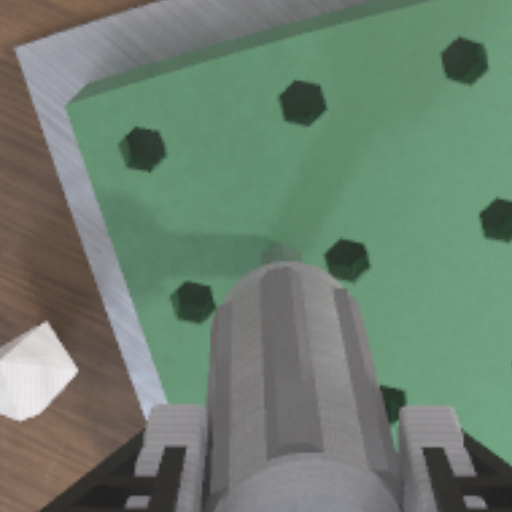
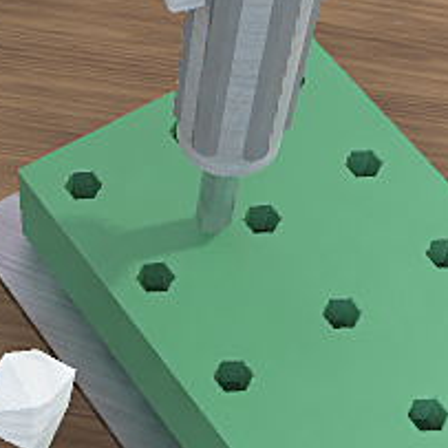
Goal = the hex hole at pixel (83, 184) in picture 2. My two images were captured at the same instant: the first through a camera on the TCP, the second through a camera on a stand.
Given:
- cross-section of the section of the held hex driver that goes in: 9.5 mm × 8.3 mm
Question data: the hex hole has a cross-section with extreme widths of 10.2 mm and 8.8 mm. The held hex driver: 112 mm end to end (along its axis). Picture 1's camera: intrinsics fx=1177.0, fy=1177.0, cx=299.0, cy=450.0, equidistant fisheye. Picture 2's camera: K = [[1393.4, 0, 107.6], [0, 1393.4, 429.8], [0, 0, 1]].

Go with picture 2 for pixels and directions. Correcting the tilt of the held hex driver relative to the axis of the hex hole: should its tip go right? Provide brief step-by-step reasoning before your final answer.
Tip at (212, 221)
50 mm back along its center line: (235, 95)
If it were straight, that would be at (228, 92)
The difference has a component of 7.5 px right
At about 4.35 px/mm, that's 7.5 / 4.35 = 1.7 mm
Its rear end leans asin(1.7 / 50) = 2° that way, so its tip points left
=> yes
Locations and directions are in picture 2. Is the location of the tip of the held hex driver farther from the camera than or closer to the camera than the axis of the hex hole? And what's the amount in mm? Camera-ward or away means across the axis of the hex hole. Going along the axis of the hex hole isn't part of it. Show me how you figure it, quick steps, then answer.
Picture 2: tip at (212, 221), hex hole at (83, 184)
Picture 1: tip at (281, 262), hex hole at (142, 149)
Let g be the gap along the axis, d the offset away from picture 2's camera, and s the offset to the right in picture 2
s ≈ 34.8 mm
In picture 2 it looks -10.0 mm out along the axis: 0.6 g + 0.79 d - 0.06 s = -10.0
In picture 1 it looks 7.2 mm out along the axis: 0.23 g - 0.96 d - 0.16 s = 7.2
Solving: g = 3.3 mm, d = -12.5 mm
=> closer, 12.5 mm
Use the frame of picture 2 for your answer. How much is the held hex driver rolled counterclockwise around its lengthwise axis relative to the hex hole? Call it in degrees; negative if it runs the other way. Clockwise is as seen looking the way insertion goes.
-16
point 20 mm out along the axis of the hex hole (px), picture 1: (130, 171)
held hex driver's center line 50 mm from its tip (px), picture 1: (290, 358)
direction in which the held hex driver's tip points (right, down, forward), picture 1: [-0.04, -0.47, 0.88]
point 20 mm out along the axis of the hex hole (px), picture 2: (82, 136)
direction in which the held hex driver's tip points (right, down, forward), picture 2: [-0.04, 0.44, 0.90]
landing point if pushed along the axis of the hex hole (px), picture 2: (211, 228)
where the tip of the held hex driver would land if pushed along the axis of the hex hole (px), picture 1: (281, 258)
